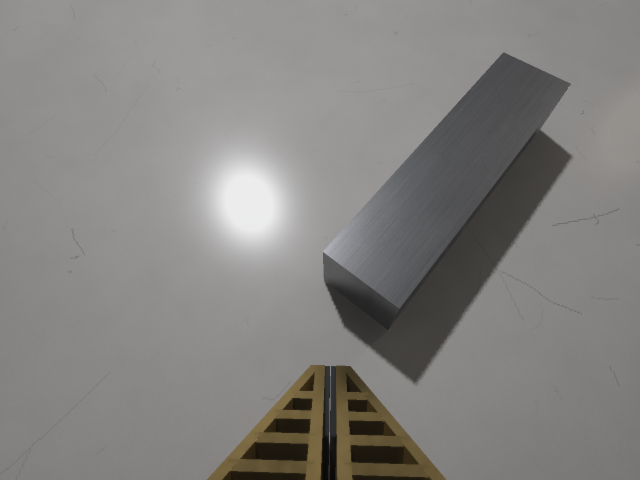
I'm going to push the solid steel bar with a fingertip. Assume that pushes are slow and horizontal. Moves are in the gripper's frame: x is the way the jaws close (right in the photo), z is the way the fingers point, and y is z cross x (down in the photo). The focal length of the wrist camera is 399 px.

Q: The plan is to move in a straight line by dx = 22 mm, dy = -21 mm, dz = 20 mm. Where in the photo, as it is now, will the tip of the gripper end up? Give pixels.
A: [400, 296]

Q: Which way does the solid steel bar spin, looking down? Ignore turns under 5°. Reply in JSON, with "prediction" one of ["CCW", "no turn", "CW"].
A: {"prediction": "no turn"}
